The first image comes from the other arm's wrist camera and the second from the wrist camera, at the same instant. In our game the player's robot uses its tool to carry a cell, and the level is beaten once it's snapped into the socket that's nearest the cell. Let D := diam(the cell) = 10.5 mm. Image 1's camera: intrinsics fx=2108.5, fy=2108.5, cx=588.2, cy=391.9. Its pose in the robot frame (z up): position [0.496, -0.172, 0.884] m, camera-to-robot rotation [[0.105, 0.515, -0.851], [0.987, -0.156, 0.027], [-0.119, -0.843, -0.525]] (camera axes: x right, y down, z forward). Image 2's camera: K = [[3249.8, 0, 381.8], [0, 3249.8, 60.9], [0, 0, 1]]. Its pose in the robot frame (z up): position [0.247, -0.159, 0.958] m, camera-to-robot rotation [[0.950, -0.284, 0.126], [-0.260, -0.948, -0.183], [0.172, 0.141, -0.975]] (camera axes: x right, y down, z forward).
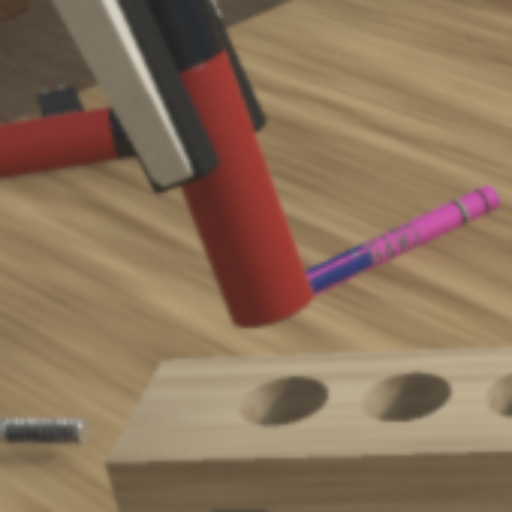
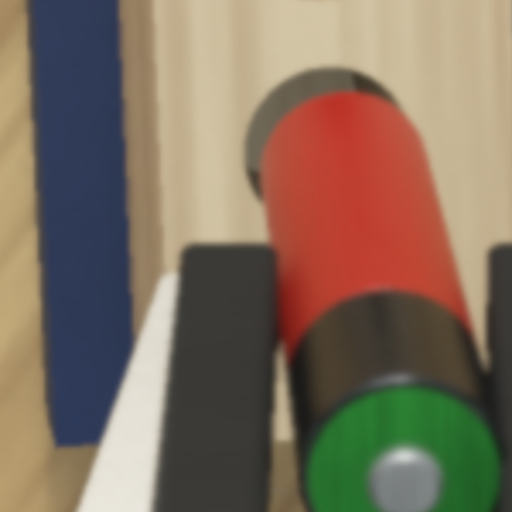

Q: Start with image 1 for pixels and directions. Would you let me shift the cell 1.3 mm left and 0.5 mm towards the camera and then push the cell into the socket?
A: Not yet. Swing the cell's back end 7° right and 9° towards the camera, pivoting on its tip. Then make that move, and guide it straight in.
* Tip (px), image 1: [273, 310]
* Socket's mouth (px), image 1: [283, 400]
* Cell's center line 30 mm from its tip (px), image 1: [187, 80]
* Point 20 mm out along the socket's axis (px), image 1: [251, 260]
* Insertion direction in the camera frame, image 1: [0.12, 0.84, 0.52]
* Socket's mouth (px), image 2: [328, 151]
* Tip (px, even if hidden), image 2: [344, 170]
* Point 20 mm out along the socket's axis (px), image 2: [380, 207]
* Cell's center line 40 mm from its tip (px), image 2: [397, 442]
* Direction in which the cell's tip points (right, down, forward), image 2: [-0.08, -0.31, 0.95]
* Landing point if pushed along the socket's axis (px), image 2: [314, 137]
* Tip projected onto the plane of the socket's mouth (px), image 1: [293, 396]
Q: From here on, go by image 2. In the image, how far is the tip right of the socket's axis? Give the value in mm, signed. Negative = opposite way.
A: -1.0
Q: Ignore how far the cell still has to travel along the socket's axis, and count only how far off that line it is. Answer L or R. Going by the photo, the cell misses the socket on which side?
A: L
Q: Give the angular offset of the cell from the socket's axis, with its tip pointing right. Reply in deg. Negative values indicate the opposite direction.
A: 5
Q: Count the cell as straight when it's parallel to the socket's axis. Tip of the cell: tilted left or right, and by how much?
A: Right by 5°
